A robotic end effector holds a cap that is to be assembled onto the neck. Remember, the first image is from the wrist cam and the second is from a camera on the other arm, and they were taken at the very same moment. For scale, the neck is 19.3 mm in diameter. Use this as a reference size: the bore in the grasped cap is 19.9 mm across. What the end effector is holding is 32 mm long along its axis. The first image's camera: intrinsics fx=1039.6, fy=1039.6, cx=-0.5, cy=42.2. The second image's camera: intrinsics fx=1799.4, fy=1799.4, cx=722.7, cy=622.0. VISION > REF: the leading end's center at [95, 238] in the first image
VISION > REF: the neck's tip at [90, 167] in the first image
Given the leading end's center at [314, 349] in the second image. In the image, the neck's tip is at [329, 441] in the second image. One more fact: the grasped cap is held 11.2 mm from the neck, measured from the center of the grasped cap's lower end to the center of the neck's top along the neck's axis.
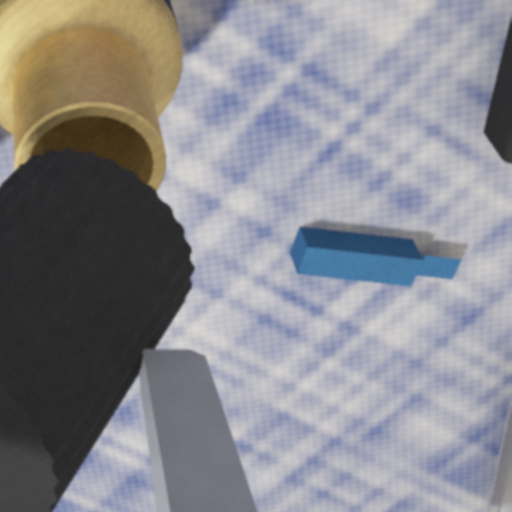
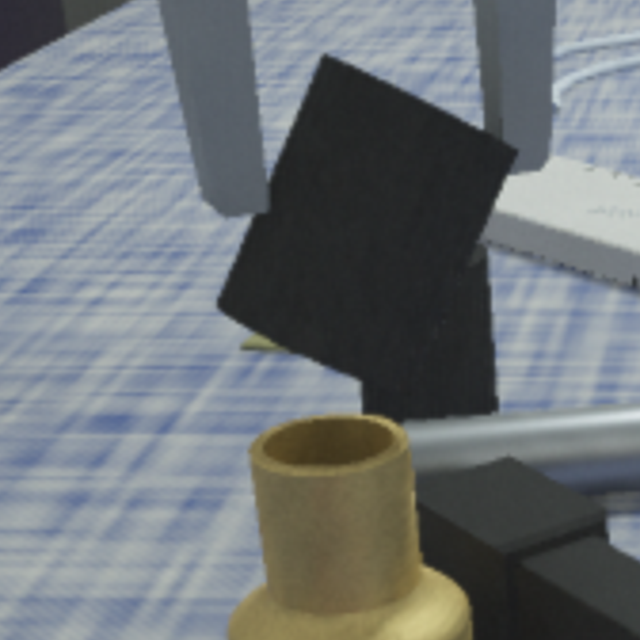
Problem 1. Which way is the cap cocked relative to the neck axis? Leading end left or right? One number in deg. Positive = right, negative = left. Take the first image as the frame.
31
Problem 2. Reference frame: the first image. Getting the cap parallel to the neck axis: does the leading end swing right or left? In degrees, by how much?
left, 31°
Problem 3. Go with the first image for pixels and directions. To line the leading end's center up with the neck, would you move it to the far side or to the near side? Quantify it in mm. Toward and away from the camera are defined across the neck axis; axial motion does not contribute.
near side, 1.9 mm
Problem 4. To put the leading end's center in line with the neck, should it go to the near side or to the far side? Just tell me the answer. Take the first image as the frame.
near side
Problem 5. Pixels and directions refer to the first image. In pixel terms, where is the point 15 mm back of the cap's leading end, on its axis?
[31, 319]
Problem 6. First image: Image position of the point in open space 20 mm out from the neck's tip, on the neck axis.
[104, 278]
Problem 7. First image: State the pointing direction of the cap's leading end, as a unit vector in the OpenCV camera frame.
[0.52, -0.45, 0.73]
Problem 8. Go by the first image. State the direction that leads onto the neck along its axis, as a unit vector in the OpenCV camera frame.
[0.00, -0.50, 0.86]
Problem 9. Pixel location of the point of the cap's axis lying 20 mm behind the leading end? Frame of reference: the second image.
[382, 195]
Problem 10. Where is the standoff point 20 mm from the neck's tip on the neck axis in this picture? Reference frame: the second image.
[310, 282]
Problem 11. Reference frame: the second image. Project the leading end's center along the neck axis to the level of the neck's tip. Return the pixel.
[324, 436]
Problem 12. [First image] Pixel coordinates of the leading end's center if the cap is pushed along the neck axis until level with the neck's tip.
[88, 179]
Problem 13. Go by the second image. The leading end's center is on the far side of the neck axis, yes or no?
yes
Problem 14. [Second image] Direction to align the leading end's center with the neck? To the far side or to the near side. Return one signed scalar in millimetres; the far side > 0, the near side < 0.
-1.9
